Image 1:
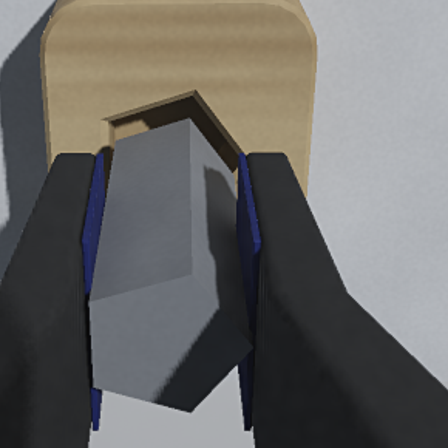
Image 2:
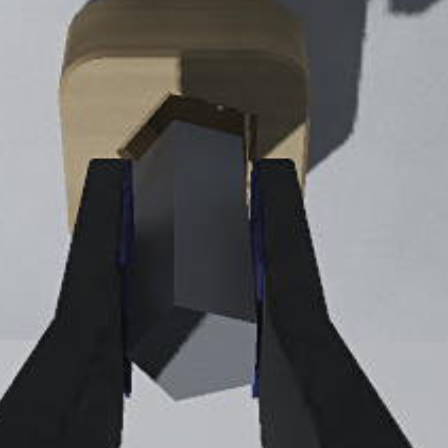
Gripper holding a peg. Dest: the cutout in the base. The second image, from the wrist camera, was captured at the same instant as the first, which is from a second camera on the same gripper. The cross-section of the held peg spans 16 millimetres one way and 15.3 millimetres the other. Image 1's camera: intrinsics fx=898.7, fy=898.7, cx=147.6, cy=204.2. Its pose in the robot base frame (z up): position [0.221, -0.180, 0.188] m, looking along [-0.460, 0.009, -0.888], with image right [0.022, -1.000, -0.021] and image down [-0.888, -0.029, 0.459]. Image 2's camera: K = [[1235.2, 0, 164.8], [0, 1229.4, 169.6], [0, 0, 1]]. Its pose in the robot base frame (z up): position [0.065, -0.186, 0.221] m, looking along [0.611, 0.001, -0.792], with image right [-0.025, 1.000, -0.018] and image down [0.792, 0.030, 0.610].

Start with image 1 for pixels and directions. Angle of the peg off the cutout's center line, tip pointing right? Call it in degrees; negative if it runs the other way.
0.8

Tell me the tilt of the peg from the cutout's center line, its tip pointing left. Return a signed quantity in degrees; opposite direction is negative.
-0.8

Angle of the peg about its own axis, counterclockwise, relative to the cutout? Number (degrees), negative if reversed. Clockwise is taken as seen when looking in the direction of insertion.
0.0

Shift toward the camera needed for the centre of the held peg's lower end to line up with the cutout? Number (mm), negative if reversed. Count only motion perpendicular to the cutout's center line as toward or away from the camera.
0
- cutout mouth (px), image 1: (169, 164)
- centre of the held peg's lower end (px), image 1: (169, 175)
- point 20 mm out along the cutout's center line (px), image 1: (169, 238)
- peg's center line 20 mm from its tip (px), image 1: (166, 254)
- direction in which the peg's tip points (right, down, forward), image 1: [0.03, -0.47, 0.88]
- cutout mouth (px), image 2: (193, 151)
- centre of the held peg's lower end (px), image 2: (193, 166)
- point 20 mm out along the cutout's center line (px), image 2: (193, 243)
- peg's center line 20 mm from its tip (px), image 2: (195, 259)
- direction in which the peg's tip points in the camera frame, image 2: [0.00, -0.60, 0.80]
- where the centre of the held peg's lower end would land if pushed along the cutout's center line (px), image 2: (193, 151)
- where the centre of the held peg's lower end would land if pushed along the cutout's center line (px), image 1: (169, 164)
